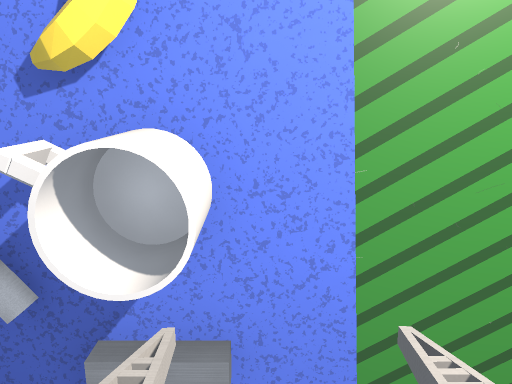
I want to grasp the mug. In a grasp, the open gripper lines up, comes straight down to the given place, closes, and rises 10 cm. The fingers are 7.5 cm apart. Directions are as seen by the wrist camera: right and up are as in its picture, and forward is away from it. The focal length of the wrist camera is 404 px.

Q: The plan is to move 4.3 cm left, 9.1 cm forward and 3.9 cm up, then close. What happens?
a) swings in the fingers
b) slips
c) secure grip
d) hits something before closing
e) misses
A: c

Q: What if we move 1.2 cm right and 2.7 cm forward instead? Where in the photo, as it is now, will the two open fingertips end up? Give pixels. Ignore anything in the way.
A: (218, 312) and (404, 311)

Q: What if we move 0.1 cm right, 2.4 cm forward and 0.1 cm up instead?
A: (189, 312) and (377, 311)

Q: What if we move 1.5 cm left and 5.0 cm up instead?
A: (129, 187) and (352, 186)
